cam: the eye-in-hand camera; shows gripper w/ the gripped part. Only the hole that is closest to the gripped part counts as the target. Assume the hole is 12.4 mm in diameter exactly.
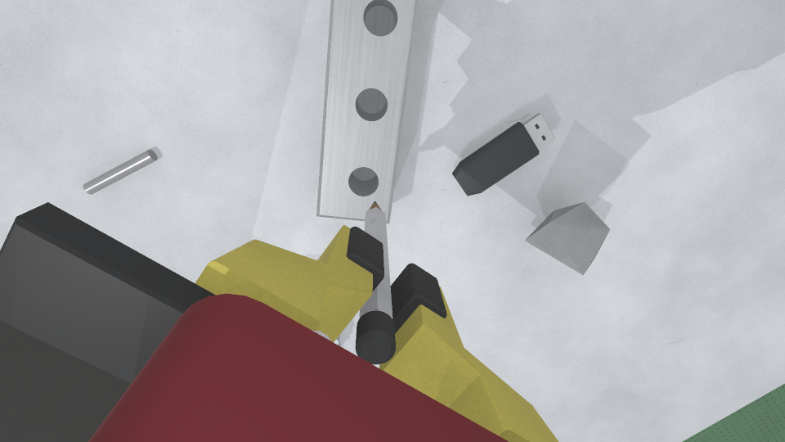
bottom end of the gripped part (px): x=374, y=202
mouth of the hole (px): x=363, y=181
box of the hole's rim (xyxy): [348, 167, 378, 196]
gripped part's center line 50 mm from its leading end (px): x=375, y=259
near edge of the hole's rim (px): x=364, y=167
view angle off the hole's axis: 16°
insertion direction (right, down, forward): [-0.04, -0.35, 0.93]
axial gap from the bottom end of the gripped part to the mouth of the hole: 1.5 cm
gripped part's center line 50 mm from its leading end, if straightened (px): x=375, y=259
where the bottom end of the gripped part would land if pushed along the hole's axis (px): x=374, y=191

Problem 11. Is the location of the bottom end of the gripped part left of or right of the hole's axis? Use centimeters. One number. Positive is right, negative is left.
+0.5

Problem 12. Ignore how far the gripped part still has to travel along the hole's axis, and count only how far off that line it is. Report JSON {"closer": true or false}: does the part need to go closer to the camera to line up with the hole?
{"closer": true}

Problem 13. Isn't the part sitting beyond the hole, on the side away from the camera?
Yes
